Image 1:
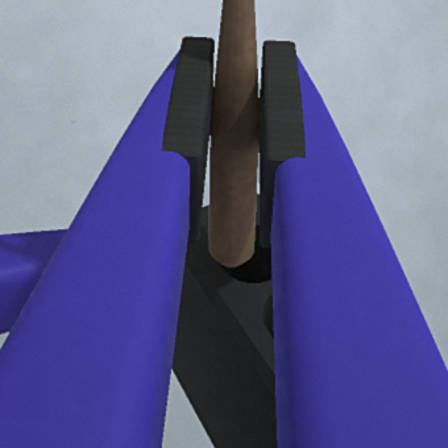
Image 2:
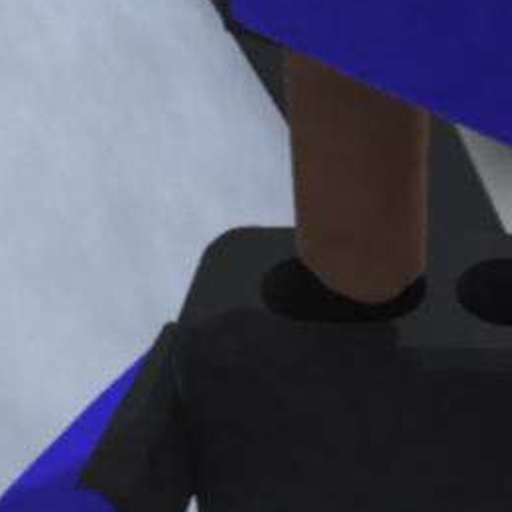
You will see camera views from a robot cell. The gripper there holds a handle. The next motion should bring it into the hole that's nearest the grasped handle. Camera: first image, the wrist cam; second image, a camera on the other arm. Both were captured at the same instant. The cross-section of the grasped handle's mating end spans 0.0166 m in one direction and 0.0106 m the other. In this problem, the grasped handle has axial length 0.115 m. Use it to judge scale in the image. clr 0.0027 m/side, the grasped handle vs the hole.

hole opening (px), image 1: (245, 249)
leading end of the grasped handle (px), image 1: (231, 250)
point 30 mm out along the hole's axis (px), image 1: (251, 149)
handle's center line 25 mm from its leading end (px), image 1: (233, 165)
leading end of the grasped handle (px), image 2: (360, 282)
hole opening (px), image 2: (343, 286)
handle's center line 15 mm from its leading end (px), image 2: (358, 176)
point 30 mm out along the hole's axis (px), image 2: (336, 70)
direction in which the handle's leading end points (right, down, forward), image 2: [-0.02, 0.83, 0.56]
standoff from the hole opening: 5 mm
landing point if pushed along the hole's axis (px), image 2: (361, 313)
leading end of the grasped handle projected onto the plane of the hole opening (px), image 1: (230, 266)
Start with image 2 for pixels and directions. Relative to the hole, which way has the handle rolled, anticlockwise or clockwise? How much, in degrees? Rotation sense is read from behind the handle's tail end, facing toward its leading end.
32 degrees clockwise
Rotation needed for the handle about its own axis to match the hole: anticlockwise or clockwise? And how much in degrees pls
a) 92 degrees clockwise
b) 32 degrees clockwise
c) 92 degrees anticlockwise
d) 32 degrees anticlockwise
d
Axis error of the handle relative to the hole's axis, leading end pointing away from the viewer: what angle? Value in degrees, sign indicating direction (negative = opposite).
1
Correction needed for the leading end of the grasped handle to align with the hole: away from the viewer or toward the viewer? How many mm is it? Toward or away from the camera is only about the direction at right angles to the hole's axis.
6 mm away
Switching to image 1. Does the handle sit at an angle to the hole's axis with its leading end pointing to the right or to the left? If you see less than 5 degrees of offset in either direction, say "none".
none
